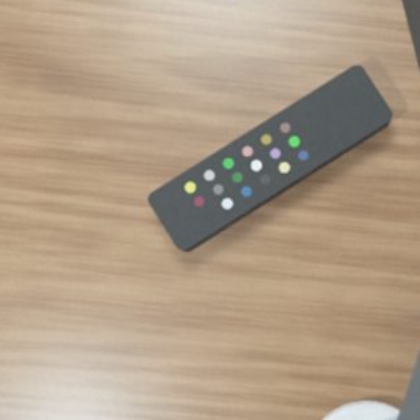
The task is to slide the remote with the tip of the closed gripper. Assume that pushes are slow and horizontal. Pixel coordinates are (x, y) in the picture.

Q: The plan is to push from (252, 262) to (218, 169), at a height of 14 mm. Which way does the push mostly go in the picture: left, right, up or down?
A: up

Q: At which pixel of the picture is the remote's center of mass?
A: (271, 159)

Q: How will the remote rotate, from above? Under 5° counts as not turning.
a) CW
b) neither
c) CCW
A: a
